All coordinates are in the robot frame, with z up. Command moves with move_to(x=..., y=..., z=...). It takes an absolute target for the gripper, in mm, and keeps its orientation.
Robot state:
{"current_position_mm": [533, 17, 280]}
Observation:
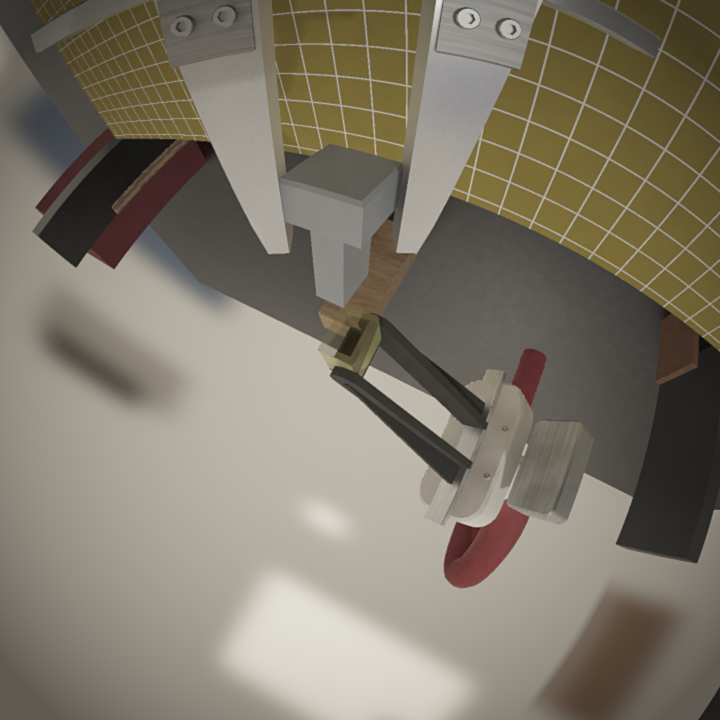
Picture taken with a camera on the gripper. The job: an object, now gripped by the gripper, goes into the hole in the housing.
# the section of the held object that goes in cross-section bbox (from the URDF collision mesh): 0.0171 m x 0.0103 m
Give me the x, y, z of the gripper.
[533, 17, 280]
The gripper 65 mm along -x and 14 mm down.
move_to(x=468, y=17, z=266)
